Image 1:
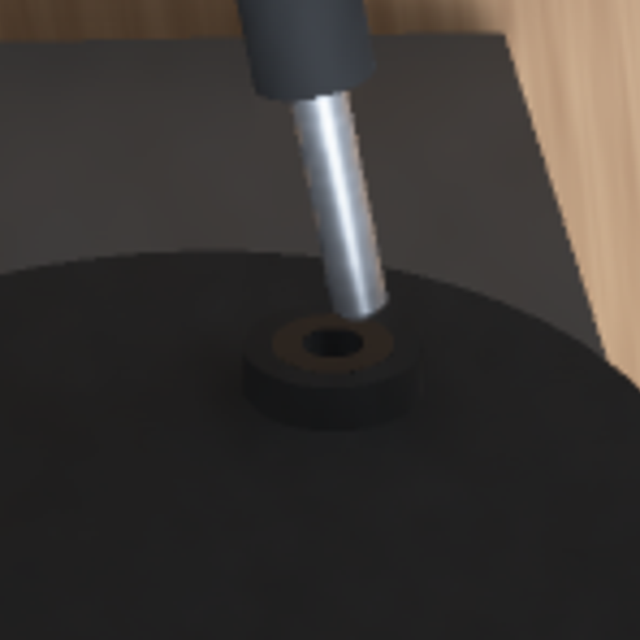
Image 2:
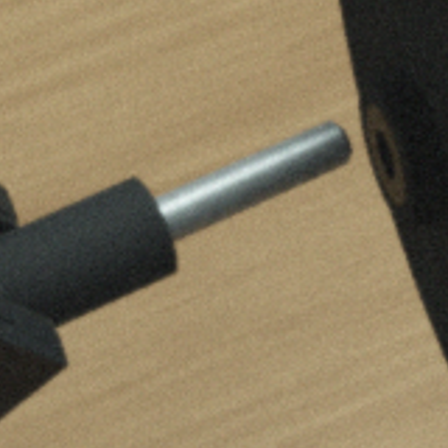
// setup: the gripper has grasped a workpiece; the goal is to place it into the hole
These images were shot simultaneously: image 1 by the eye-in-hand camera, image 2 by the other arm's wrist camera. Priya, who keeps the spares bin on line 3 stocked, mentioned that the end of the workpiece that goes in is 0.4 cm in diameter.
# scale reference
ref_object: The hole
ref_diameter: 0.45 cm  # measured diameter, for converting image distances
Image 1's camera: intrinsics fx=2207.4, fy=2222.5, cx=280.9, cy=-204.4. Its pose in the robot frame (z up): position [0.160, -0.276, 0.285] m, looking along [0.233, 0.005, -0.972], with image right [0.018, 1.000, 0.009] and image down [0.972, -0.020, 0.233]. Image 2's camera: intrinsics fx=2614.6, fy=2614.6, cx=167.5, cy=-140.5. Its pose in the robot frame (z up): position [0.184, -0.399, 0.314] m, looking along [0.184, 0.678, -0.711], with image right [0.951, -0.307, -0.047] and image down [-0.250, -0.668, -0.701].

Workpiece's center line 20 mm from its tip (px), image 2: (131, 234)
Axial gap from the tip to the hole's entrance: 3 mm
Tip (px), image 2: (343, 139)
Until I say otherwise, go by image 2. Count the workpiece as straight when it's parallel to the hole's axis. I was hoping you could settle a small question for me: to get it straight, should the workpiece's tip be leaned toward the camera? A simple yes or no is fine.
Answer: Yes
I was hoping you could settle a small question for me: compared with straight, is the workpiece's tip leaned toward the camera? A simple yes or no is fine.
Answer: No
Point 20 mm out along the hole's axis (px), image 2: (159, 220)
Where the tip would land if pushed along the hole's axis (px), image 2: (377, 129)
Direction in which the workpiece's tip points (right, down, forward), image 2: [0.88, -0.36, 0.30]
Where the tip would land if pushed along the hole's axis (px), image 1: (361, 349)
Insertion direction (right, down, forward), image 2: [0.95, -0.25, 0.18]
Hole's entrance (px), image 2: (386, 154)
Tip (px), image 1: (361, 310)
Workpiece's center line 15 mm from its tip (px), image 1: (322, 115)
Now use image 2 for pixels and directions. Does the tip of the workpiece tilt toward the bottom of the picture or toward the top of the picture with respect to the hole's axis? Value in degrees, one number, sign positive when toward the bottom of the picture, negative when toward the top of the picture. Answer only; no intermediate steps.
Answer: -7.8
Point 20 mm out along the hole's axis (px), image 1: (329, 80)
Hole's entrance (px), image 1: (333, 343)
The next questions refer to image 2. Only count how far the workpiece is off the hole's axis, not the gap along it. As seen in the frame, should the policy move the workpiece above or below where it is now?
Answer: Below
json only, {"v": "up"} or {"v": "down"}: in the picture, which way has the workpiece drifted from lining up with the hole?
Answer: {"v": "up"}
